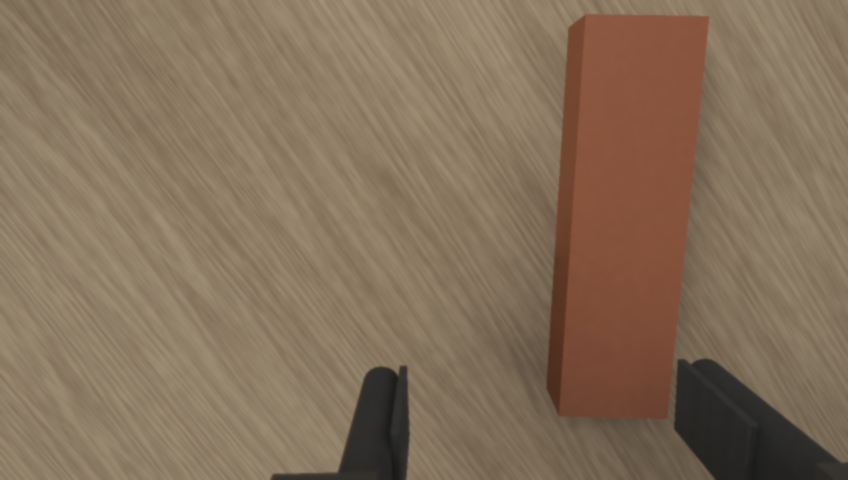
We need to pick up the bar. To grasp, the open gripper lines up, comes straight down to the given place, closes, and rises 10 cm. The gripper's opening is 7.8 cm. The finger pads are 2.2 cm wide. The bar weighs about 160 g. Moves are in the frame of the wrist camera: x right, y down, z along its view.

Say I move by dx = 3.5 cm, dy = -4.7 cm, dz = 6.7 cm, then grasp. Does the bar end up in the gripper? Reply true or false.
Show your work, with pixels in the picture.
Open fingertips: [497, 240] and [687, 234]
Their height above the table: 0.9 cm
Way in: clear.
The fingers overlap it by 1.7 cm from their tips.
Width at the pads: 4.3 cm
Once gripped, the pads press on it head-on.
Weight: about 160 g
Center of mass: [618, 224], 0.6 cm horizontally from the middle of where it's gripped
The pads can hold that.
Answer: true

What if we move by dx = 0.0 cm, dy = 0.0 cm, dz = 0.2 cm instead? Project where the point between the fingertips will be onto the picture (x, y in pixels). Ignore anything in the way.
[540, 395]
